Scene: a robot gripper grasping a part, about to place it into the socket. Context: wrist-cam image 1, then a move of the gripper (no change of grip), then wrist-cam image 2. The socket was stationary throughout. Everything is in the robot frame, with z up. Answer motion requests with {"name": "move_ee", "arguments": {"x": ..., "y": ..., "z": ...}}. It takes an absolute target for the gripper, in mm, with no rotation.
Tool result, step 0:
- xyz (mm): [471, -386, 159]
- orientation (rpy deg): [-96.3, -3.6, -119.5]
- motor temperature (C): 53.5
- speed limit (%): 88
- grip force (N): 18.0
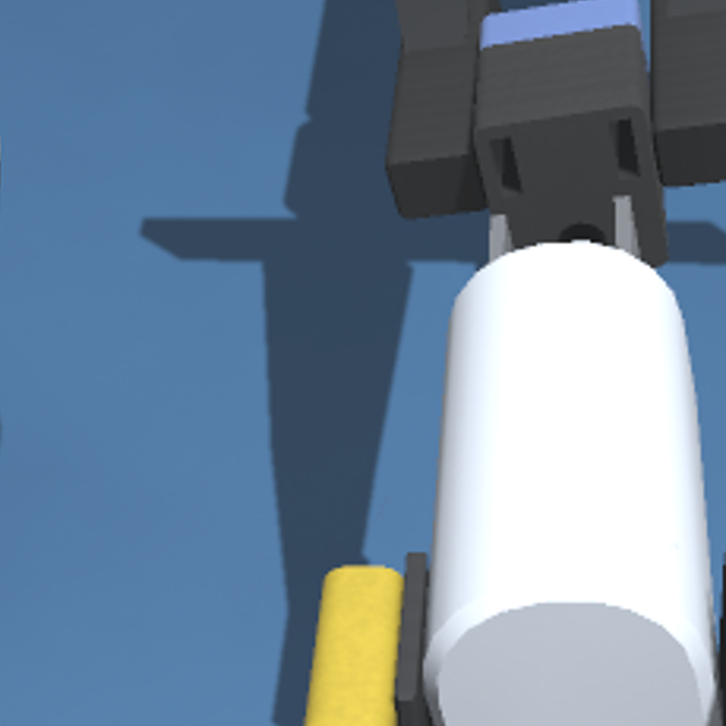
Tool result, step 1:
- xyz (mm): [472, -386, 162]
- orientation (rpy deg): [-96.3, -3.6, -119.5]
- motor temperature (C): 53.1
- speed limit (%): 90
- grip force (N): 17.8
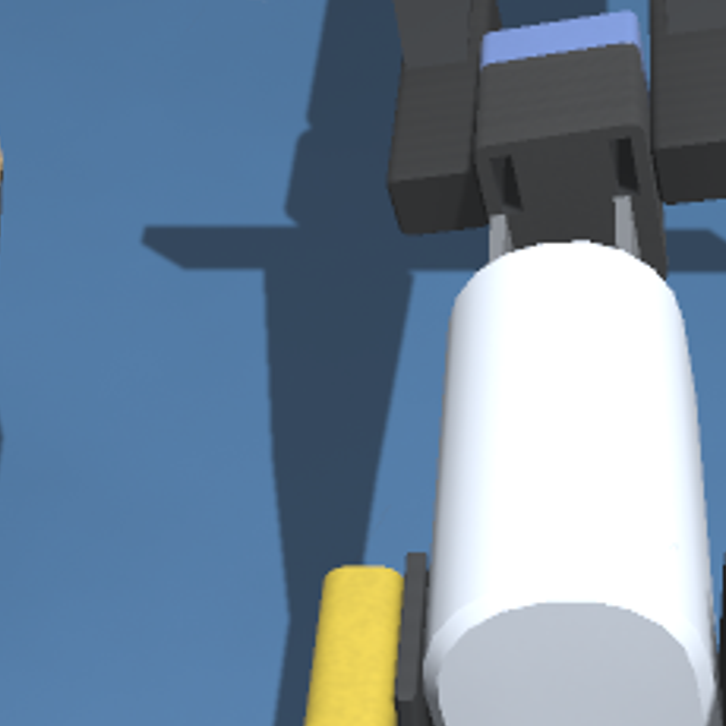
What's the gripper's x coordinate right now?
472 mm
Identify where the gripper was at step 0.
[471, -386, 159]
